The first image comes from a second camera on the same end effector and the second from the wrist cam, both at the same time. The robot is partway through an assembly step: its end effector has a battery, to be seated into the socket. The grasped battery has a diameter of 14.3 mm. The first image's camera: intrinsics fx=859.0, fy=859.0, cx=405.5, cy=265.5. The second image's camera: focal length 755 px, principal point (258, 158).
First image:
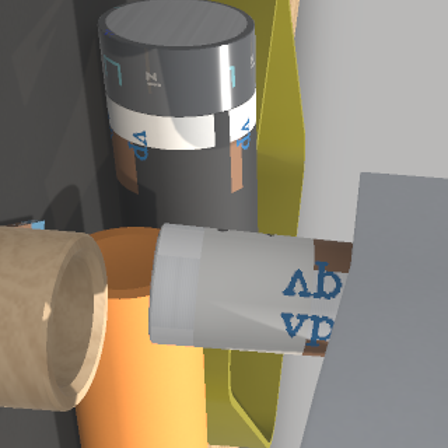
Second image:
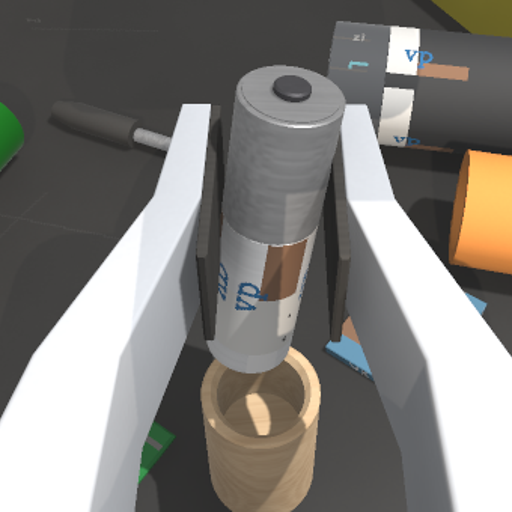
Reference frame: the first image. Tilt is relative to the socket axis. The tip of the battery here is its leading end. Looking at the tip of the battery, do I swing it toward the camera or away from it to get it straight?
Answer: Away
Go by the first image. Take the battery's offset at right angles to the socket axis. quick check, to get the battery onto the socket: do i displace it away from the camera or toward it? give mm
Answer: toward the camera, 1.9 mm
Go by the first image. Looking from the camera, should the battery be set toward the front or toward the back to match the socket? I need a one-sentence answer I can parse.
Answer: It should be set toward the front.
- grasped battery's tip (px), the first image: (155, 282)
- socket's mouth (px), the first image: (80, 321)
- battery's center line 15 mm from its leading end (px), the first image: (283, 294)
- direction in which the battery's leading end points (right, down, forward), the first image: [-0.98, -0.10, -0.20]
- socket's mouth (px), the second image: (260, 389)
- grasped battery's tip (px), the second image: (248, 339)
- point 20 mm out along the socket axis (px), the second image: (259, 323)
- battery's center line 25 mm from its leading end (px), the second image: (267, 232)
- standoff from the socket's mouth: 7.7 mm
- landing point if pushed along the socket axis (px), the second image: (249, 363)
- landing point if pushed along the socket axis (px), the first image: (90, 277)
